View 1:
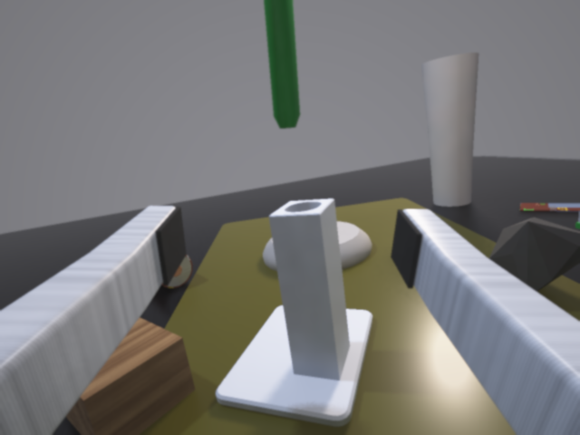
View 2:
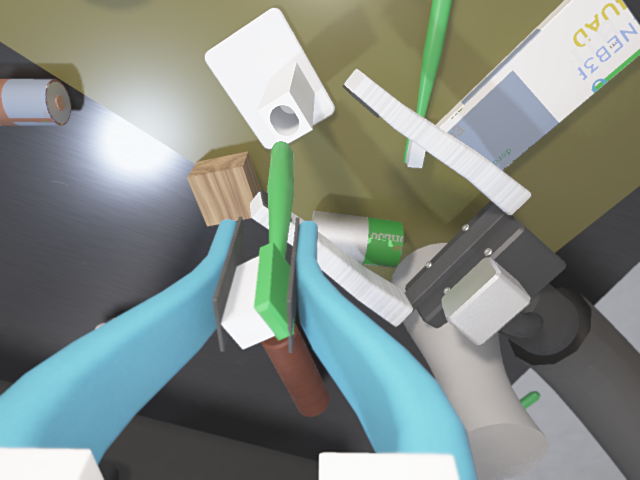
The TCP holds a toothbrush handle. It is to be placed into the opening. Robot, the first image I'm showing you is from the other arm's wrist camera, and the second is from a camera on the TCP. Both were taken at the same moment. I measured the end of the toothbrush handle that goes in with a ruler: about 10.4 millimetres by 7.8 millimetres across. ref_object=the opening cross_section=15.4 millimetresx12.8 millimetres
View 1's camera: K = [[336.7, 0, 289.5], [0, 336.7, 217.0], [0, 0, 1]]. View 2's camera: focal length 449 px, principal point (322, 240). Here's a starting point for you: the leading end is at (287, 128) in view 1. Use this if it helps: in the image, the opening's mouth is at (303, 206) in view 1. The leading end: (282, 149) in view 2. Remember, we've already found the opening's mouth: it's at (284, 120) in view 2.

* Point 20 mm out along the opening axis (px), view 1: (295, 150)
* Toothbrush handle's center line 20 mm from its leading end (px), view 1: (283, 62)
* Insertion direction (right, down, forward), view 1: [0.14, 0.96, 0.24]
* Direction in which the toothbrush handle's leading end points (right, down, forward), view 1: [0.08, 0.96, 0.28]
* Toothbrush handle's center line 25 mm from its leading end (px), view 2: (281, 172)
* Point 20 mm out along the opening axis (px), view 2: (281, 135)
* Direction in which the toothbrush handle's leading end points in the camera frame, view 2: [-0.06, -0.52, 0.85]
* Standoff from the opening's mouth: 28 mm
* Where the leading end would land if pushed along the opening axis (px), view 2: (287, 127)
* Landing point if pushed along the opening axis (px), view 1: (298, 209)

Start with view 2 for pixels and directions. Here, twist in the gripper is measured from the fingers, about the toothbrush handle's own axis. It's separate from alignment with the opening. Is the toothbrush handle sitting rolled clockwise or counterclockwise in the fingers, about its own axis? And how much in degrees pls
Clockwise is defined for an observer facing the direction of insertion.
28.0 deg counterclockwise

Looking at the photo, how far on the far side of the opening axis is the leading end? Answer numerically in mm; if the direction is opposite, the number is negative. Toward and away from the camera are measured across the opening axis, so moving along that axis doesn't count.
3

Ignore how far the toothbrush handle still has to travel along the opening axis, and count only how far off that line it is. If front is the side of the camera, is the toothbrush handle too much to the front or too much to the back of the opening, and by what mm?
Too much to the back, 3 mm.

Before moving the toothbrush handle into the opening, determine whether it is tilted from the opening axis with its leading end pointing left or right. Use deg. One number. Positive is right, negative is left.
-3.1

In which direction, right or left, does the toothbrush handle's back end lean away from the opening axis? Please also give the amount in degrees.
3.1 deg right

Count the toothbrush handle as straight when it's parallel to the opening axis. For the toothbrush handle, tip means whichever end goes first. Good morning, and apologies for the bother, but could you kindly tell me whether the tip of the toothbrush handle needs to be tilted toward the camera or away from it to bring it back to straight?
Toward

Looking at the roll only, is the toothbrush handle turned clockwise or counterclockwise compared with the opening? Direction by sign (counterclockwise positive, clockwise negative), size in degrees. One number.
-3.1

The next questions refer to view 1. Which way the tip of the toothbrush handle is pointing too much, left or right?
It points too much to the left.

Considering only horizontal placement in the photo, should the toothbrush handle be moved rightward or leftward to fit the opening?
It should be moved rightward.
